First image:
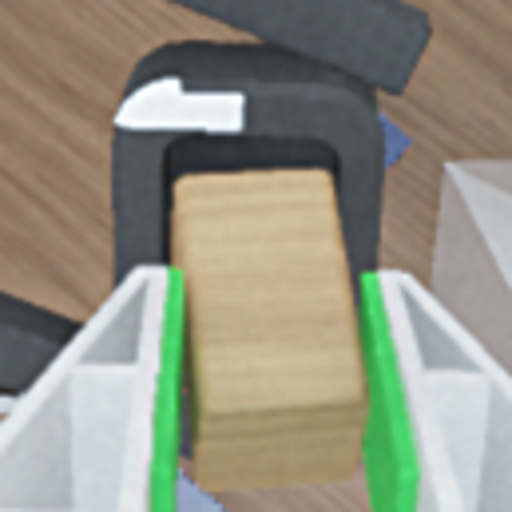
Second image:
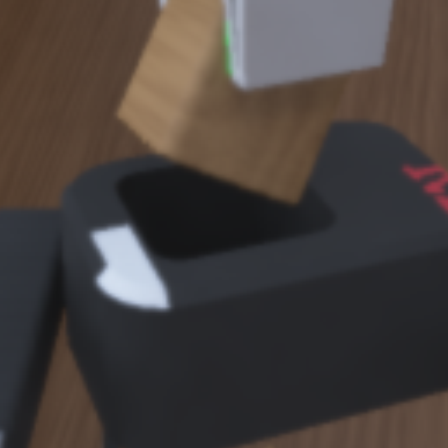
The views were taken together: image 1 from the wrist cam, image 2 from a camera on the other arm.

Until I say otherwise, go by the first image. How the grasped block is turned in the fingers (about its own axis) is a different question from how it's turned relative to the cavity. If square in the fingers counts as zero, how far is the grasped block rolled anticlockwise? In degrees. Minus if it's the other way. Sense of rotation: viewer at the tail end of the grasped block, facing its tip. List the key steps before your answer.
Across its tip, its midline runs from x=173, y=223 to x=324, y=215
Square in the fingers, that would run from x=173, y=224 to x=324, y=214
So it's rolled about 1° clockwise
Answer: -1
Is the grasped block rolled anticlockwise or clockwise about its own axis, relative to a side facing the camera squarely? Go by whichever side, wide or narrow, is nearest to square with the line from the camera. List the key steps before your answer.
Across its tip, its midline runs from x=173, y=223 to x=324, y=215
Square to the camera, that would run from x=173, y=230 to x=324, y=208
So it's rolled about 8° clockwise
Answer: clockwise
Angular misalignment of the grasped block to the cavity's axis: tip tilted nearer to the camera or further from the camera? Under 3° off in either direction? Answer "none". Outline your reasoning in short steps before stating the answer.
If it were straight, the grasped block would be seen about 23° from end-on
It's seen about 53° from end-on
Its tail end leans 53 - 23 = 30° further from the camera, so its tip points nearer to the camera
Answer: nearer
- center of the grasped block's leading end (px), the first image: x=249, y=219
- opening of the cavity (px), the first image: x=249, y=218
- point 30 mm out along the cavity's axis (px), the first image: x=245, y=337
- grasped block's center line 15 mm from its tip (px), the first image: x=265, y=331
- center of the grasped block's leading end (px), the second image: x=203, y=160
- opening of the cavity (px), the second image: x=222, y=201
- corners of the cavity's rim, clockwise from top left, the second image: x=107, y=177, x=275, y=146, x=347, y=226, x=159, y=266
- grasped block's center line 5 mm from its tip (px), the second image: x=222, y=116
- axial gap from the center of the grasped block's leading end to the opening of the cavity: 5.1 mm
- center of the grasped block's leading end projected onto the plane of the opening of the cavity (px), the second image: x=204, y=204
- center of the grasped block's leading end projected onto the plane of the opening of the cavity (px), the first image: x=249, y=202
